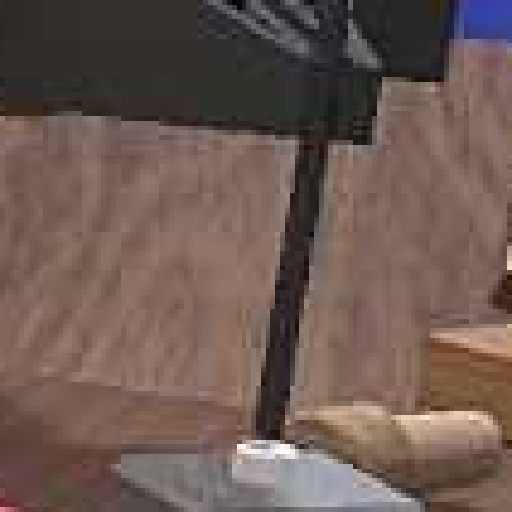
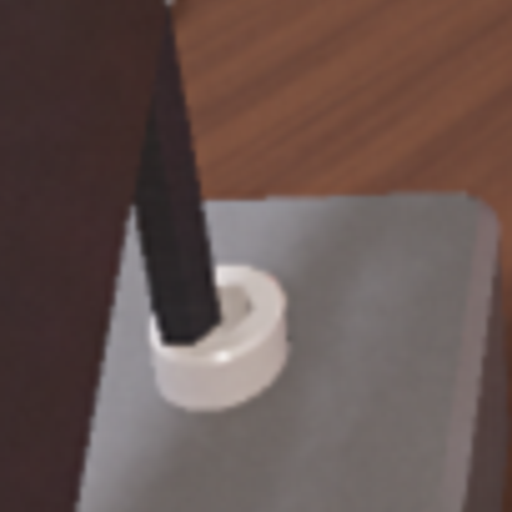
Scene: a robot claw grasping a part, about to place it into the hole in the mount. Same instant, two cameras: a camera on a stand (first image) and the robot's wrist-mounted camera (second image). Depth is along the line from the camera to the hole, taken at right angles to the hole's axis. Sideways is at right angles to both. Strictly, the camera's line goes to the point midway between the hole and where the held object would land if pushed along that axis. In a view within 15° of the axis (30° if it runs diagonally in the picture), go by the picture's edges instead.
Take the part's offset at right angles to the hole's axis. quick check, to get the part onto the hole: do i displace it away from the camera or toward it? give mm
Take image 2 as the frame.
away from the camera, 2 mm
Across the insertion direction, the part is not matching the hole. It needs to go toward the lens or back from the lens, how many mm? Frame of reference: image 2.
Back from the lens, 2 mm.
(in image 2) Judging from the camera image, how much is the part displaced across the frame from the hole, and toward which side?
2 mm toward the left
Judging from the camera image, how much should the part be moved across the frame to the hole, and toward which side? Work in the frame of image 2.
2 mm toward the right
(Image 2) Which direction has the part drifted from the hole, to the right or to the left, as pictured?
It has drifted to the left.
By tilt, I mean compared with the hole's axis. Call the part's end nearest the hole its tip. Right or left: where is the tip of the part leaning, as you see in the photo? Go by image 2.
right
